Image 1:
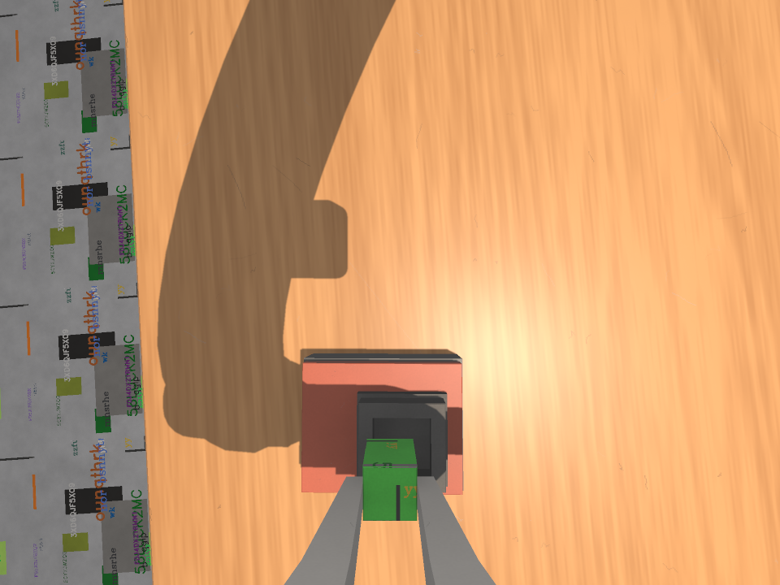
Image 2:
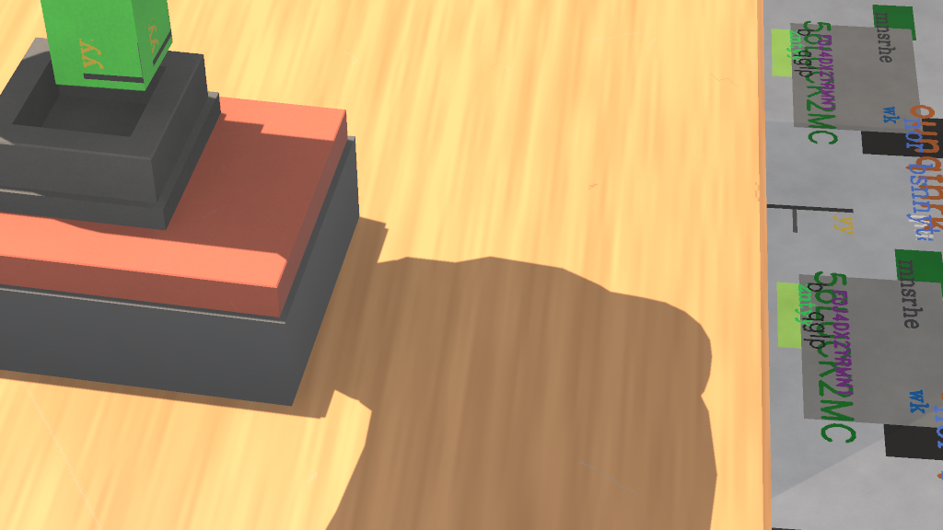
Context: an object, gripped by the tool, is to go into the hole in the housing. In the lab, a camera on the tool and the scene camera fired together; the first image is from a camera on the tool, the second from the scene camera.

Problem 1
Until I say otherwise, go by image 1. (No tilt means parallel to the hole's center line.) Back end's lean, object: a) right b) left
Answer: a

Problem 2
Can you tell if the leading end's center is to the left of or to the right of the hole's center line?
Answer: left

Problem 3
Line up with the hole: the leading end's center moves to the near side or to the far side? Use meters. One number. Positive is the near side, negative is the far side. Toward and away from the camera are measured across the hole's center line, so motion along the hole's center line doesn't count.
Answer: 0.004

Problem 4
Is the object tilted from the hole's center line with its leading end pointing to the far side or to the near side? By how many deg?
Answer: near side, 2 deg

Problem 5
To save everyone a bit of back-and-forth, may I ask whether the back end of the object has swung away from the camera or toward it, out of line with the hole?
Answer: Away
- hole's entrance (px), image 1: (401, 447)
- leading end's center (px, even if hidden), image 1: (389, 461)
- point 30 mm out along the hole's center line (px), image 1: (401, 472)
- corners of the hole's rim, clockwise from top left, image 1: (372, 417), (431, 418), (431, 478), (372, 477)
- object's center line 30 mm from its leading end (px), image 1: (389, 493)
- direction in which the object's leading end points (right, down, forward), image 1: [0.00, 0.00, 1.00]
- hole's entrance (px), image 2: (90, 94)
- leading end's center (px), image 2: (115, 64)
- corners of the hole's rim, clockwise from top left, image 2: (53, 55), (166, 66), (130, 136), (11, 124)
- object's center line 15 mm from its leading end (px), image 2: (105, 5)
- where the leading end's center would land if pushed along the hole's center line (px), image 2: (118, 87)
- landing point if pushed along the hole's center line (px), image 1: (390, 456)
